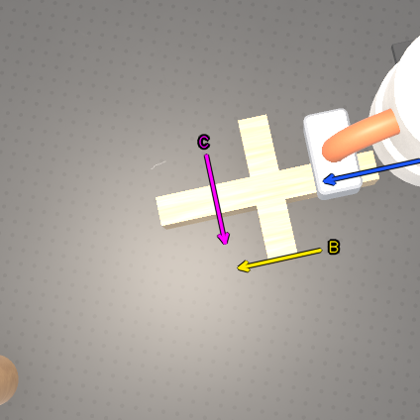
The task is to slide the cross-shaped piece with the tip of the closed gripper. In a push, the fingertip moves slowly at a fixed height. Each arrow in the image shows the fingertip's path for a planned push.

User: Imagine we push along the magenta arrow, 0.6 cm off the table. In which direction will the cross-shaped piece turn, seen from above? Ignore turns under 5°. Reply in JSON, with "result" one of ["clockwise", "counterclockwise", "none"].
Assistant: {"result": "counterclockwise"}
